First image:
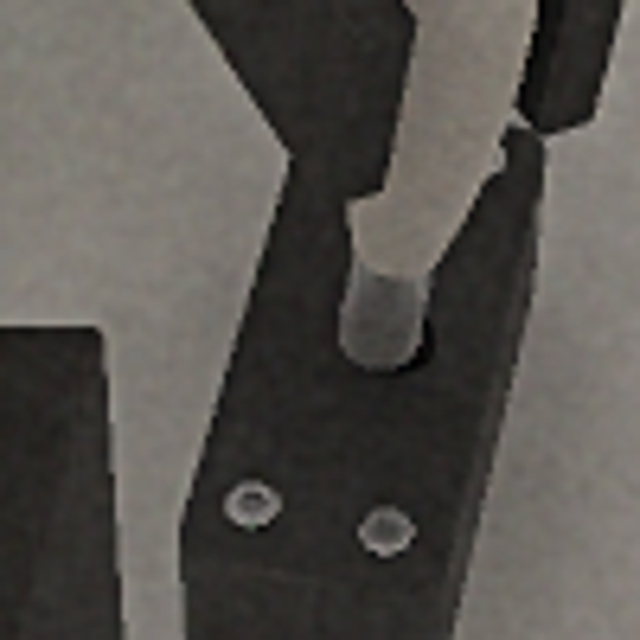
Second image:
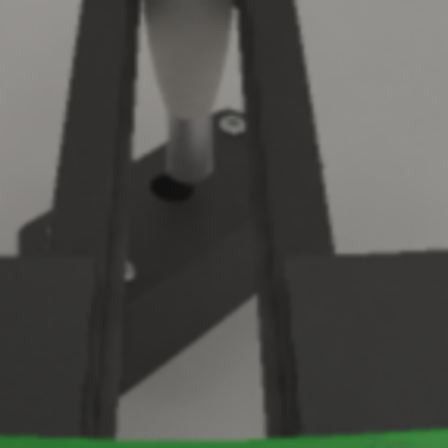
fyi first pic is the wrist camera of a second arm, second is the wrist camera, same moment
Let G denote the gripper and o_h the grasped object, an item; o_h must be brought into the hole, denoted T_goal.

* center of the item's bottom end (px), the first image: (377, 339)
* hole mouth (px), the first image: (395, 341)
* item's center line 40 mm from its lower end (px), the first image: (446, 9)
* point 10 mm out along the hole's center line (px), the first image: (398, 273)
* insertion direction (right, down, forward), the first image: [-0.05, 0.63, 0.77]
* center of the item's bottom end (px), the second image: (189, 169)
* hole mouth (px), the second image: (172, 187)
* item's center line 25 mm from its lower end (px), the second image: (188, 34)
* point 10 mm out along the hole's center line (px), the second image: (180, 137)
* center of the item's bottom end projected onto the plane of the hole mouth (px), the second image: (187, 185)
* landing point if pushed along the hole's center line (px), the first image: (377, 360)
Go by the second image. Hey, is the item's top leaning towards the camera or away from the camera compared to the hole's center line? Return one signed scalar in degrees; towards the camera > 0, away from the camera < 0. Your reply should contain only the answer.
1
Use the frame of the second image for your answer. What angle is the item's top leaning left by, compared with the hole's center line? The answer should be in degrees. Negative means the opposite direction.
7
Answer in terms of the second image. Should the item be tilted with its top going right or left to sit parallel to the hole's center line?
right
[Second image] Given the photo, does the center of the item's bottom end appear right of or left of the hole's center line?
right
